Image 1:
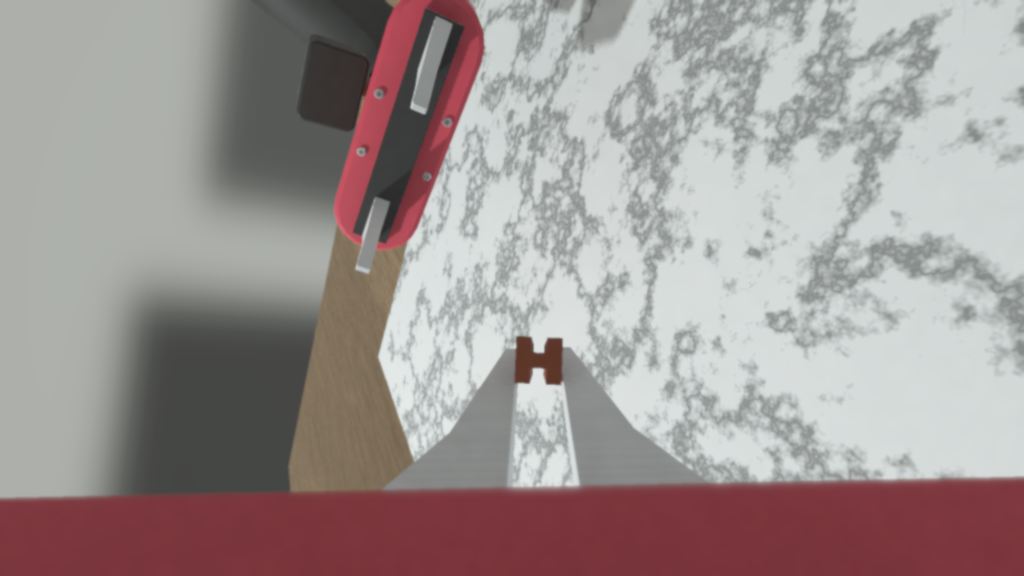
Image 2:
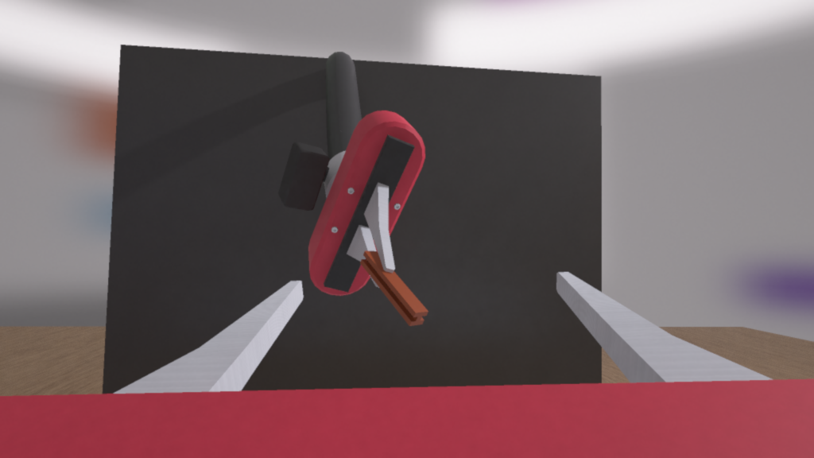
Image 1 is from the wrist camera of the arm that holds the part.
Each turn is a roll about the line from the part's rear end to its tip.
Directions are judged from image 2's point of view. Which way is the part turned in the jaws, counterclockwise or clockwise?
Counterclockwise
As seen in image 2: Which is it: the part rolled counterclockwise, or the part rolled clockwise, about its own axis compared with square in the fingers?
Counterclockwise
